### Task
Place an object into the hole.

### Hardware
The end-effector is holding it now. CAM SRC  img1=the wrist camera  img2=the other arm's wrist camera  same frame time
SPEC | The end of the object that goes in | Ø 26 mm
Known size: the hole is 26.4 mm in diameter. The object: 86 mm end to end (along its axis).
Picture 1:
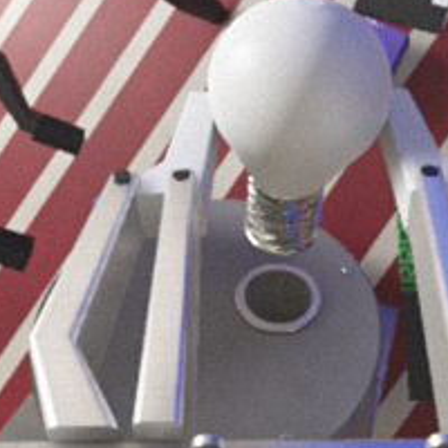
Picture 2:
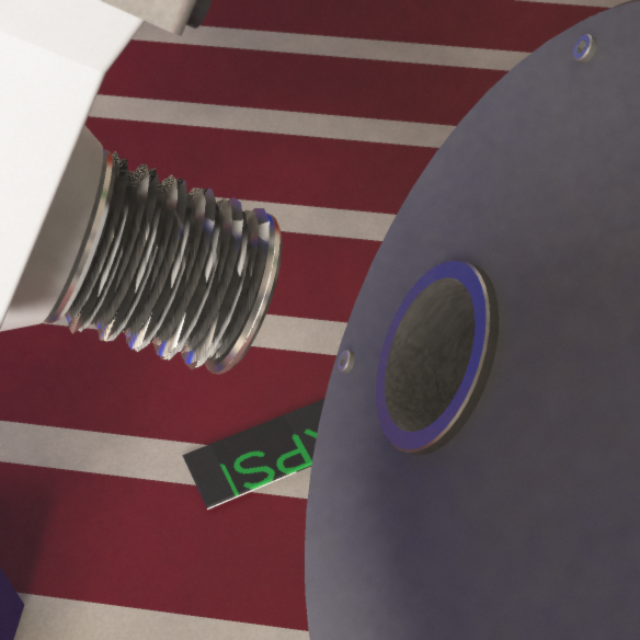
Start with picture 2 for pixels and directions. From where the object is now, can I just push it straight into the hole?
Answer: No. Tilt the object's tail end 3° towards the camera, pivoting on its leading end. Then guide it straight in.
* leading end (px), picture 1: (280, 231)
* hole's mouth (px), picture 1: (278, 295)
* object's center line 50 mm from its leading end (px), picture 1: (296, 110)
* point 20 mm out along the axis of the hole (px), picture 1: (280, 256)
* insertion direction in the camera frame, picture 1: [-0.02, 0.87, 0.49]
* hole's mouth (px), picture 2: (427, 354)
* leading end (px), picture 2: (246, 295)
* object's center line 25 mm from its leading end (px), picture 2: (75, 236)
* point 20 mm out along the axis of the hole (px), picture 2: (320, 319)
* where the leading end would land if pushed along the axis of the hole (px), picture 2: (428, 354)
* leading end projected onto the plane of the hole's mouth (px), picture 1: (277, 295)
